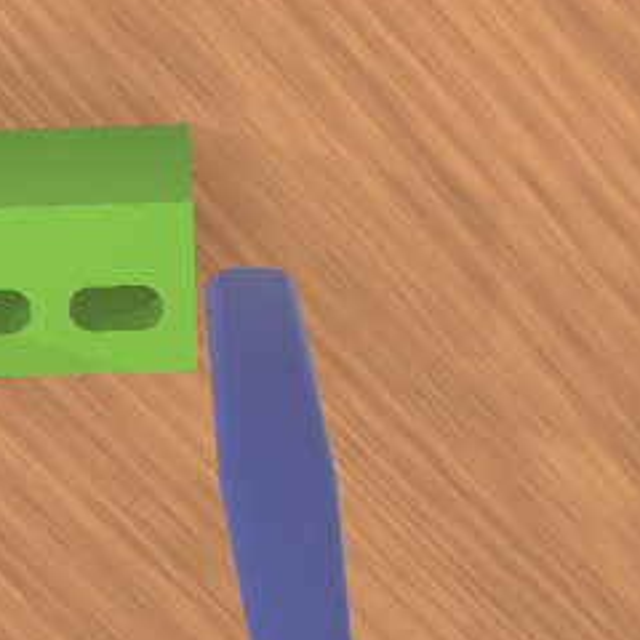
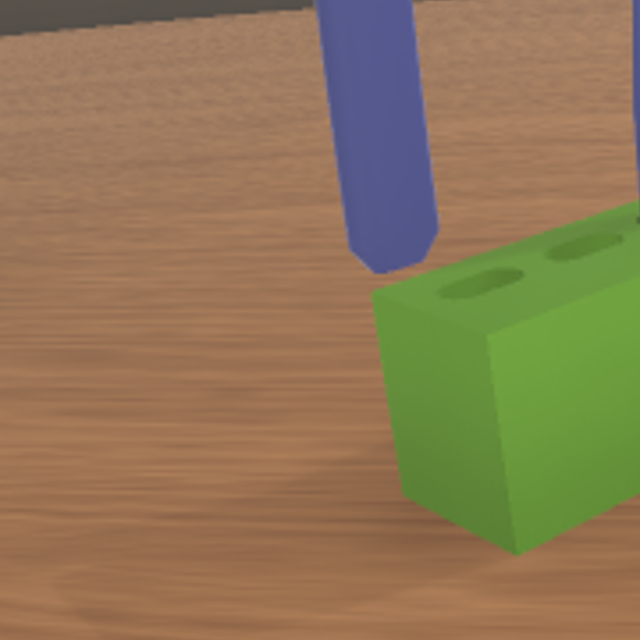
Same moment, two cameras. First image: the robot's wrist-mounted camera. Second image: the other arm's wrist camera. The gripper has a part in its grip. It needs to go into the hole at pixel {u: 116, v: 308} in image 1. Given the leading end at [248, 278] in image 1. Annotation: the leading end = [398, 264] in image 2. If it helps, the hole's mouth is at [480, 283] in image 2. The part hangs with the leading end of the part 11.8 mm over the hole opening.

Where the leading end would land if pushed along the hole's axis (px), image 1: [243, 246]
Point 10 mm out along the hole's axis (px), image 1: [114, 337]
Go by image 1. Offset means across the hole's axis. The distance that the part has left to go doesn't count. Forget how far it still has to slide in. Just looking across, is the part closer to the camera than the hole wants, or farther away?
closer
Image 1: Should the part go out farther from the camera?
Yes
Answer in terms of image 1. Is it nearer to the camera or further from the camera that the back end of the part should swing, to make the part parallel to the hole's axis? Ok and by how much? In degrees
1.0 deg nearer
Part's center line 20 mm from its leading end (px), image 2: [380, 131]
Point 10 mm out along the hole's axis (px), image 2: [473, 225]
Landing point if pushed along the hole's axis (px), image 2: [408, 339]
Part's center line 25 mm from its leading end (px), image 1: [259, 359]
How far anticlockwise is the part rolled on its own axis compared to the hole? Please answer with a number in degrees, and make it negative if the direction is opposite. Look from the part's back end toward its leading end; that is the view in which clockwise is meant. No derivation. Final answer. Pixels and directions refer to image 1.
-1.4
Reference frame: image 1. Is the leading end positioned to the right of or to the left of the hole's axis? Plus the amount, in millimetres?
22 mm right
